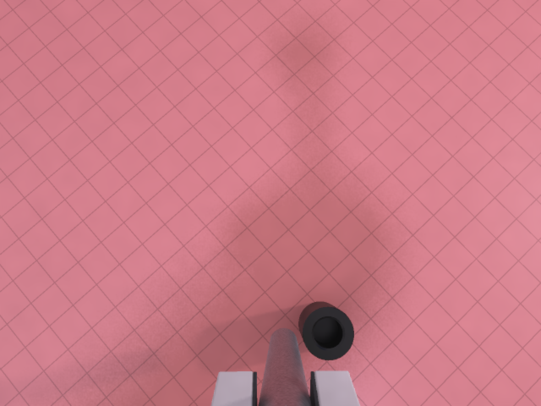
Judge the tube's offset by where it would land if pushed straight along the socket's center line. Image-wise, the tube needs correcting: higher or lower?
Higher
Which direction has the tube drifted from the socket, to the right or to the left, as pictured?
It has drifted to the left.
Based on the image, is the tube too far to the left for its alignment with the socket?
Yes
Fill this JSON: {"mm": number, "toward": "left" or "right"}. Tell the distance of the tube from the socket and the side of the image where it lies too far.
{"mm": 24, "toward": "left"}
